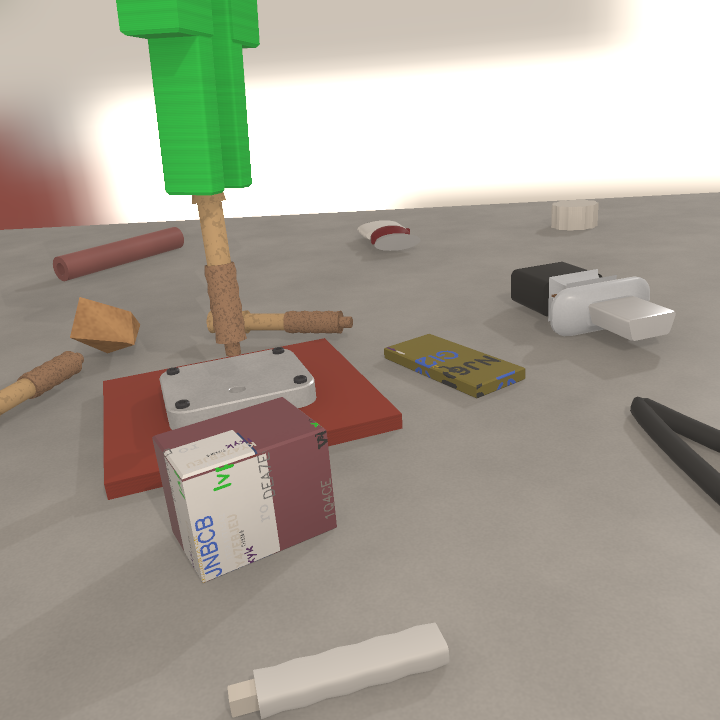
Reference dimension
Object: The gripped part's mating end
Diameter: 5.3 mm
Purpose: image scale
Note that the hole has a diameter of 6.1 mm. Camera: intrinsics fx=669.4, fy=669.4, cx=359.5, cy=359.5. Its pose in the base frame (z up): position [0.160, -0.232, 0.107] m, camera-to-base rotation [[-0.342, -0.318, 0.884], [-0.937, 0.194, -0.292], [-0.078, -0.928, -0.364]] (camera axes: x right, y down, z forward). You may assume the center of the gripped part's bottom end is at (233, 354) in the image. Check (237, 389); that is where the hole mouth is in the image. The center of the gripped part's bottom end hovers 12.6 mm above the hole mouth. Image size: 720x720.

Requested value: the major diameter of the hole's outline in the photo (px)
17
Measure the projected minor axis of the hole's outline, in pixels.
7
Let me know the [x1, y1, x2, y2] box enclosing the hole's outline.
[228, 385, 245, 392]
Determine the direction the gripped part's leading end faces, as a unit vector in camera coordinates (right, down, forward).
[0.11, 0.96, 0.25]
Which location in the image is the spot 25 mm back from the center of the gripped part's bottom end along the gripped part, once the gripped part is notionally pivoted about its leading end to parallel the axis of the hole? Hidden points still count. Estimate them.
(222, 285)
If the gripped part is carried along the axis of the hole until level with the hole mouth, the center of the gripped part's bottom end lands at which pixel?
(238, 387)
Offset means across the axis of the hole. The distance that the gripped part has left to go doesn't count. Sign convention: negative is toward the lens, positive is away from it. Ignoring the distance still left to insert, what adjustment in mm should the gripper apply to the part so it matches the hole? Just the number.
-1.8
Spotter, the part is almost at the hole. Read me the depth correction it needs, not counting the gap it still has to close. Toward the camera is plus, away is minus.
+1.8 mm
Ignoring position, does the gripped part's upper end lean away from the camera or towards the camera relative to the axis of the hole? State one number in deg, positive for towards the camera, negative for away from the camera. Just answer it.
-7
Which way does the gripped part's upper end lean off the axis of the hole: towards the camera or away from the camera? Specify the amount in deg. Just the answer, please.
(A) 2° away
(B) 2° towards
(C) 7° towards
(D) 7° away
D
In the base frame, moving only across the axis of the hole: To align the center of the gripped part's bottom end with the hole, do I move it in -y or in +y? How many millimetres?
0.9 mm +y
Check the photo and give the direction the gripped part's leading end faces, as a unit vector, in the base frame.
[-0.12, 0.01, -0.99]
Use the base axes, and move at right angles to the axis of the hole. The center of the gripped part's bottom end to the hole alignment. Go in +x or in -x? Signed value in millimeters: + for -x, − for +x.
1.7
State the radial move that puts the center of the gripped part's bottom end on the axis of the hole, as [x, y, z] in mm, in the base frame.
[-1.7, 0.9, 0.0]
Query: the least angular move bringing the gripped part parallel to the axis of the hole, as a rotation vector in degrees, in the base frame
[-1, -7, 0]
